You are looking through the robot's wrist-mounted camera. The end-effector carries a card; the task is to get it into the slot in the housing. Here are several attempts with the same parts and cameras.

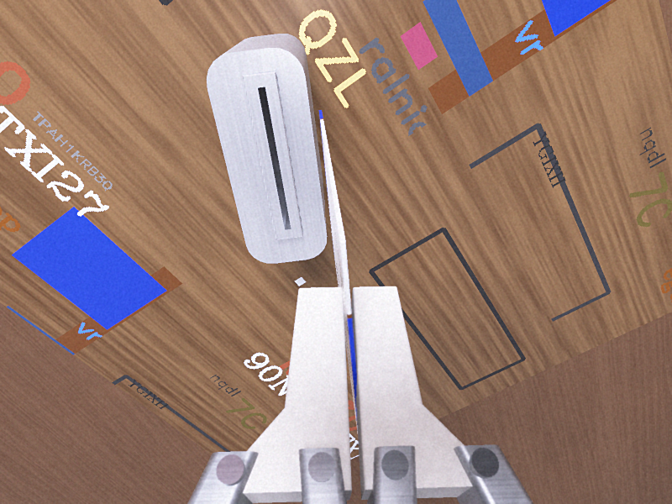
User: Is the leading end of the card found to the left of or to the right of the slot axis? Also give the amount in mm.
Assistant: Right, 19.5 mm
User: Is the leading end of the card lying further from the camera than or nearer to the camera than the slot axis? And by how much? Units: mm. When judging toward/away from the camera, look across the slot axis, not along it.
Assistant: Further, 2.8 mm
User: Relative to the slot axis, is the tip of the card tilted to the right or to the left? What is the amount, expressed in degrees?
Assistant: Left, 1°
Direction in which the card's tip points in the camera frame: [-0.07, -0.52, 0.85]

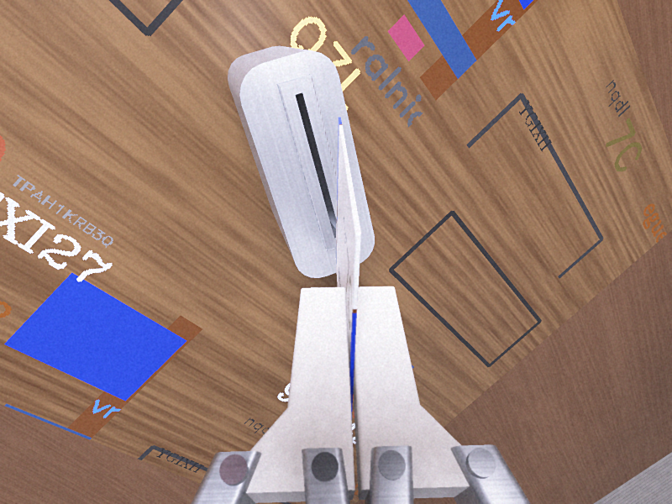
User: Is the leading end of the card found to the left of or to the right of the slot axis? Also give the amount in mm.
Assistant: Right, 5.7 mm
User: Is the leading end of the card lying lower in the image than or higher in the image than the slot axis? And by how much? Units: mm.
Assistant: Lower, 7.1 mm
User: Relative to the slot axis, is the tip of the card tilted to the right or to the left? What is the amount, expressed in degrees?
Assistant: Right, 14°
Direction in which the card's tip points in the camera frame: [-0.03, -0.49, 0.87]

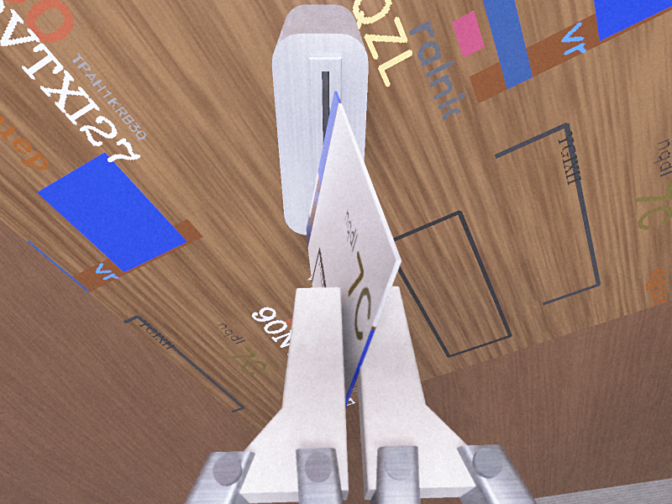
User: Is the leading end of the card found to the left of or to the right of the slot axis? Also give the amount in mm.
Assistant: Left, 2.5 mm
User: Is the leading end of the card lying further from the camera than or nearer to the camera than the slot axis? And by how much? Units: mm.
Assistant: Nearer, 1.1 mm
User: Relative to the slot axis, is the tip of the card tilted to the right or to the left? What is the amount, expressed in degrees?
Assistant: Left, 5°
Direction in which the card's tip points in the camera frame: [-0.12, -0.61, 0.78]

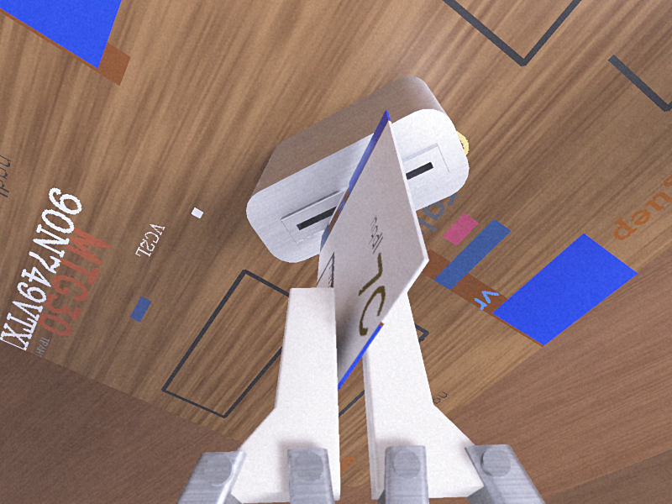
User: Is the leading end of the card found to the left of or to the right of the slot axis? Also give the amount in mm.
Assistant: Left, 3.7 mm
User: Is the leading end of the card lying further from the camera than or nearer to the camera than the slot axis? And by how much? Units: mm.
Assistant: Nearer, 7.9 mm
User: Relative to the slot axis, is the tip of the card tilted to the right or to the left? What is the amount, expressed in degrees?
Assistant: Left, 1°
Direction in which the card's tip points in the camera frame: [0.02, -0.56, 0.83]

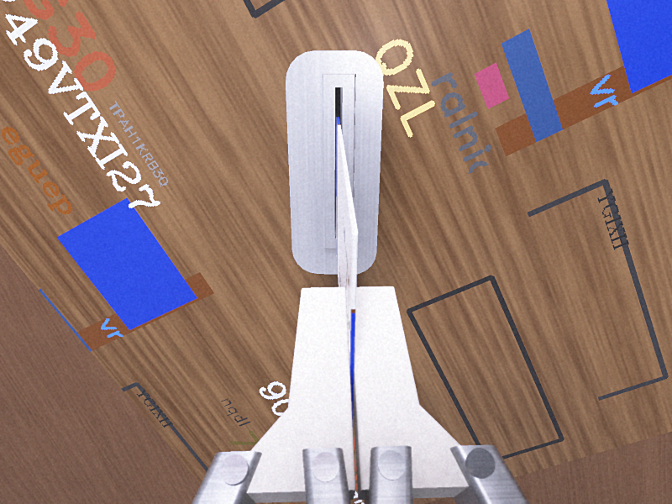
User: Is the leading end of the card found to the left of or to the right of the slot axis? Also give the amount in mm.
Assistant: Right, 0.1 mm
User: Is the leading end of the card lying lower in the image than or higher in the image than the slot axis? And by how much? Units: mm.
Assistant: Lower, 7.9 mm
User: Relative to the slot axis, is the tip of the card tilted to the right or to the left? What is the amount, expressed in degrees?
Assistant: Left, 6°
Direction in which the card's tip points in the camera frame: [-0.03, -0.49, 0.87]
